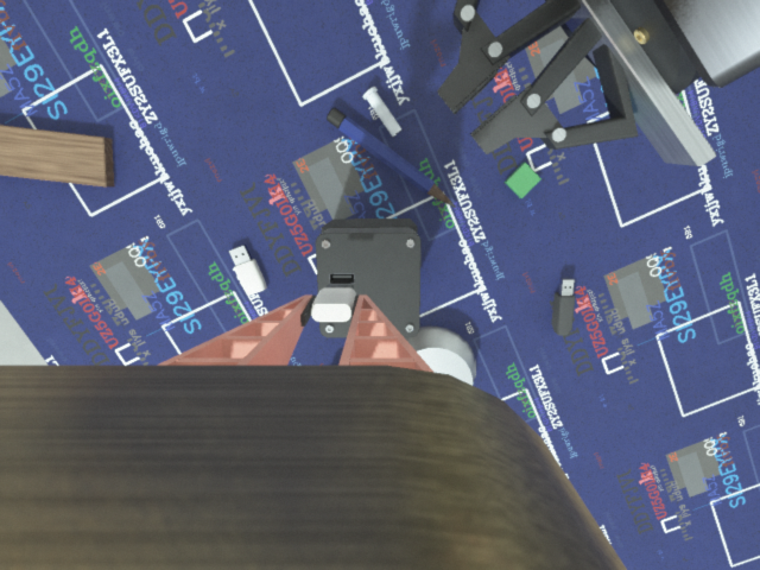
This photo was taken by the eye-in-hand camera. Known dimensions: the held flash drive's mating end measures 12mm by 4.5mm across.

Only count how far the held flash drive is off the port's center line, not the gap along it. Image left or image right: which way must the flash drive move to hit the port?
Image left
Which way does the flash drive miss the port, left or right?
right
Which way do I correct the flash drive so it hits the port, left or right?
left
